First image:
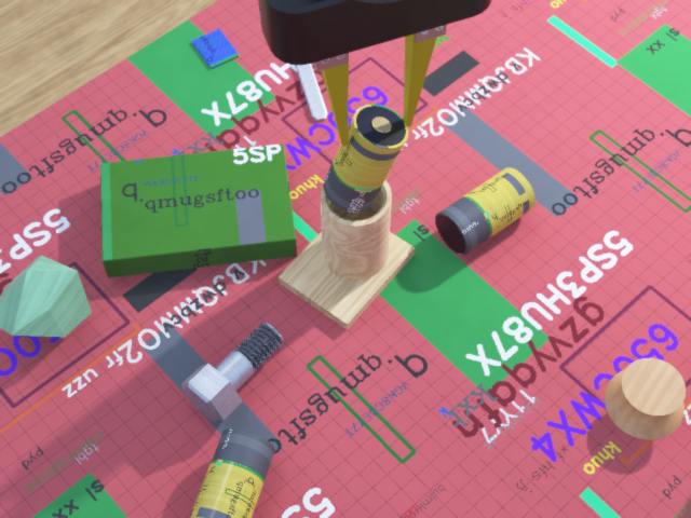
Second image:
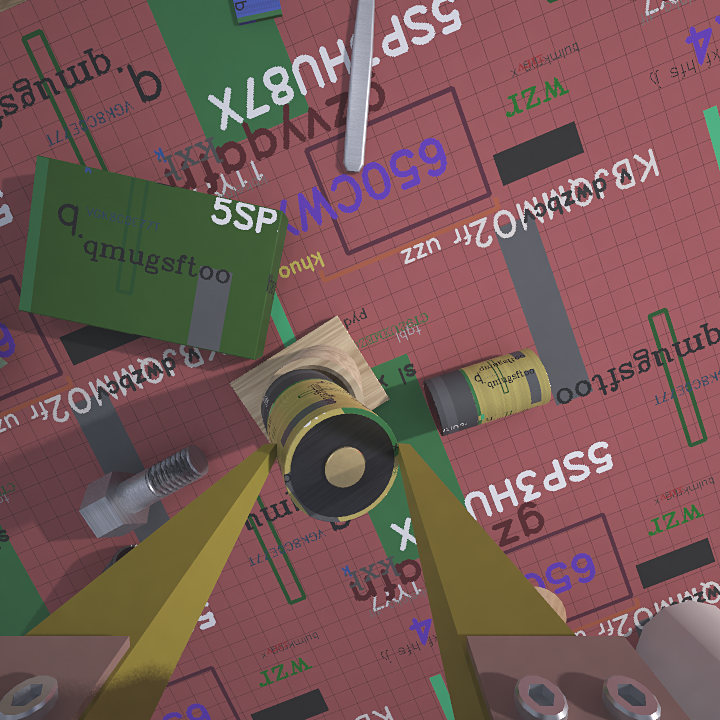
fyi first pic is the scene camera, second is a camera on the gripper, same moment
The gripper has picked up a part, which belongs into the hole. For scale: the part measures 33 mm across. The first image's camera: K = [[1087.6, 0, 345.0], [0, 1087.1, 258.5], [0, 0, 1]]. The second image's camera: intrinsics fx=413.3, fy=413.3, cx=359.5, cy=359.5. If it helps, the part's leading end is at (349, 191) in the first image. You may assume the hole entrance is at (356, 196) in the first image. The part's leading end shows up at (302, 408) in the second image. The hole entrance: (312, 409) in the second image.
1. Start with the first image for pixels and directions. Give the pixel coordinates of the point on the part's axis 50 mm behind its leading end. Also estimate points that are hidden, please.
(375, 138)

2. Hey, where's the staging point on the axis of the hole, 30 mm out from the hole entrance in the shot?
(356, 166)

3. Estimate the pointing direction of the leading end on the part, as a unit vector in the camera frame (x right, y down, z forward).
[-0.30, 0.56, 0.77]

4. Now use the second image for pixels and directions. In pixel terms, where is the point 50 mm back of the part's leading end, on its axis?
(334, 451)

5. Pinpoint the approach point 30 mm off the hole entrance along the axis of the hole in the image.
(305, 429)

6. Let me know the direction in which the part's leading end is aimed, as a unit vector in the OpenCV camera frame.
[-0.32, -0.15, 0.93]

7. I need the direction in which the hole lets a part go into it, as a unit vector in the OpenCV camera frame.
[-0.02, -0.12, 0.99]

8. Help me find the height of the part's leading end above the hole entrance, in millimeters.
4.9 mm

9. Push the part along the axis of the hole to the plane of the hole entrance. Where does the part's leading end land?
(303, 405)

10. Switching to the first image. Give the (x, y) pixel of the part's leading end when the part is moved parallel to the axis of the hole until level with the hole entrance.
(349, 195)

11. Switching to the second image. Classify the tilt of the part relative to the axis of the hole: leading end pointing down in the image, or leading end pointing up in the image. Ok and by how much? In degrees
up, 2°

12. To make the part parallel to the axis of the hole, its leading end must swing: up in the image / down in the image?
down

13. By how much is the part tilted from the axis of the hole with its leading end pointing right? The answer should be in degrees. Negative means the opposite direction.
-18

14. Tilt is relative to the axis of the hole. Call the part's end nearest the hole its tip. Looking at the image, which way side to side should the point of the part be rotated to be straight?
Right

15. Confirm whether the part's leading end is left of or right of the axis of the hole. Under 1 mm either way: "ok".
left

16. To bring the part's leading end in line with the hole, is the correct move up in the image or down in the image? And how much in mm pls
down, 1.7 mm

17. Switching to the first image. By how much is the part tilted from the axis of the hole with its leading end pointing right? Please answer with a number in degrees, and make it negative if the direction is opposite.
-17

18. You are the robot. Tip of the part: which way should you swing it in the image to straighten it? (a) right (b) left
a
